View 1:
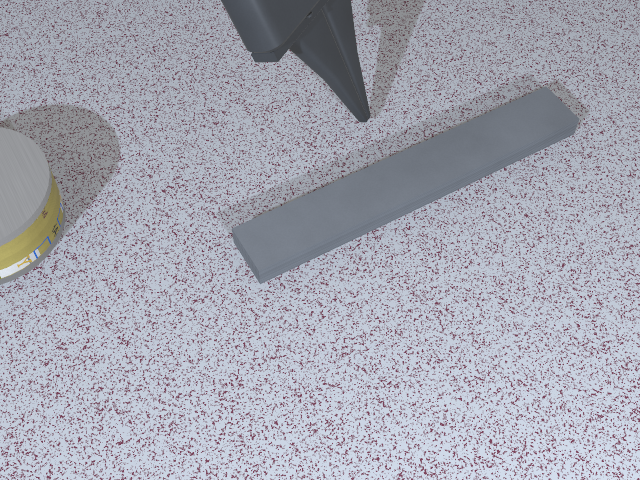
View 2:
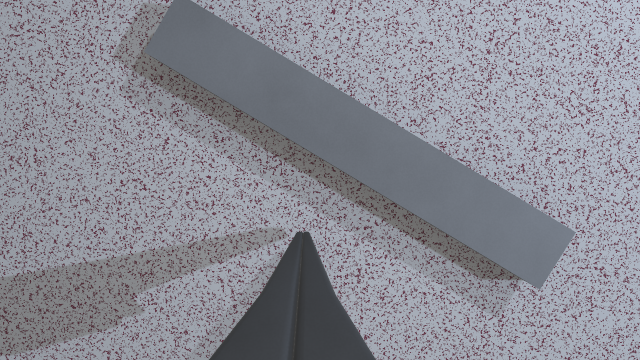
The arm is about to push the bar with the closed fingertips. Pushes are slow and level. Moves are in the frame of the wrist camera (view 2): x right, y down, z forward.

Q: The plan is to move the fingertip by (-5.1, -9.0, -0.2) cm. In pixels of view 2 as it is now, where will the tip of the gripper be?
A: (197, 47)

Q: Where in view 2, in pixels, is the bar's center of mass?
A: (358, 143)

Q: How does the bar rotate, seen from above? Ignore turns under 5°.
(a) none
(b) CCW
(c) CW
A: c
